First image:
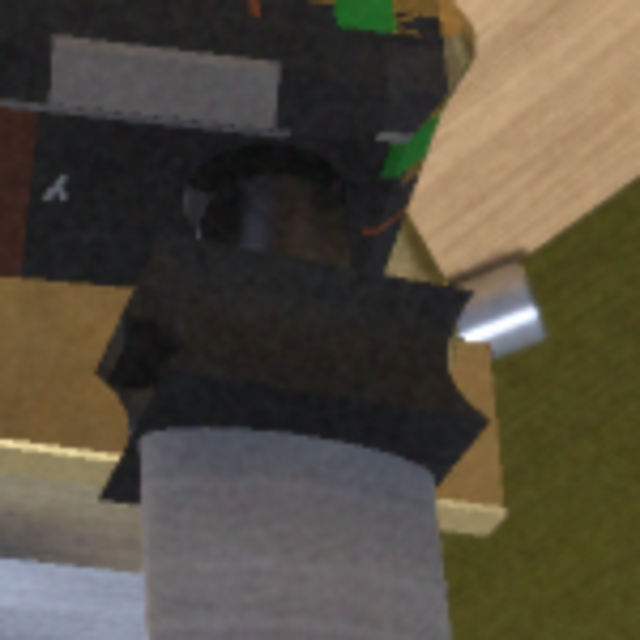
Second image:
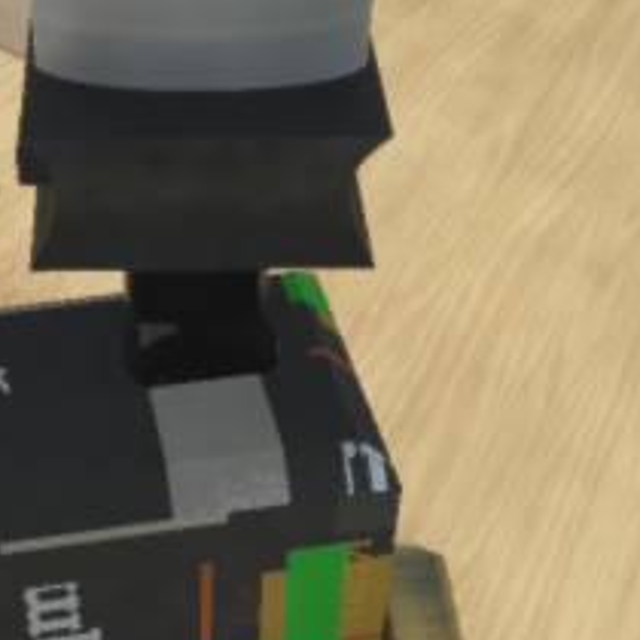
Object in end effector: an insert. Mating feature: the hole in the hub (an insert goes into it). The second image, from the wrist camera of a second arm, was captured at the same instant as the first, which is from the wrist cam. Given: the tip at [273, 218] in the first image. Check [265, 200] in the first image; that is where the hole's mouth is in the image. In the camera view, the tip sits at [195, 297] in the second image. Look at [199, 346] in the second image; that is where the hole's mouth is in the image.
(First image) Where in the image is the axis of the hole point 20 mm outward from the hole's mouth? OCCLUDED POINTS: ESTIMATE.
[281, 444]
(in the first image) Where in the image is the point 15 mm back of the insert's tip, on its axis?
[286, 409]
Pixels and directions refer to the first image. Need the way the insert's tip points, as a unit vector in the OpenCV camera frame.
[-0.08, -0.91, 0.41]
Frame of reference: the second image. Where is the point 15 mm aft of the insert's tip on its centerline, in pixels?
[200, 115]
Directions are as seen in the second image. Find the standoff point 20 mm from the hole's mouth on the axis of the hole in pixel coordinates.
[199, 96]
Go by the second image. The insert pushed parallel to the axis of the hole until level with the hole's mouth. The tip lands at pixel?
[195, 330]
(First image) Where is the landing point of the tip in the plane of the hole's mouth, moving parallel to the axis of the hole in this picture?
[270, 183]
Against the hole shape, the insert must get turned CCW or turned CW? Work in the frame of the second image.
CCW
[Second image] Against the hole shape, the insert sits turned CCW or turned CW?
CW
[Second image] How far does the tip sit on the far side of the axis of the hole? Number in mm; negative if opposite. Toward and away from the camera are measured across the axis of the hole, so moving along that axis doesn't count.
1.7
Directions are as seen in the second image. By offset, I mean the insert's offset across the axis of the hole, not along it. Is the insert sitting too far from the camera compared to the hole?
Yes
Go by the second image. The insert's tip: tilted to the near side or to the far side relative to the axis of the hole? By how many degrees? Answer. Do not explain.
2° to the far side
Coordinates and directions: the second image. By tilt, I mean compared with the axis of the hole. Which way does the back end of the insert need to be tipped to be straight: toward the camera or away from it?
The back end needs to be tipped away from the camera.
